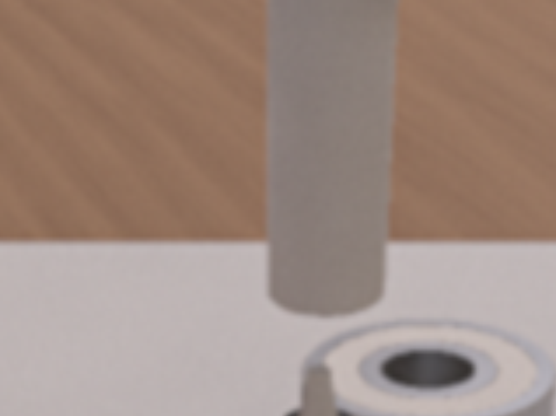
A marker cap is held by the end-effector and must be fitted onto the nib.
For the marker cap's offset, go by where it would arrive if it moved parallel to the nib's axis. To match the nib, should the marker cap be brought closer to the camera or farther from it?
Closer
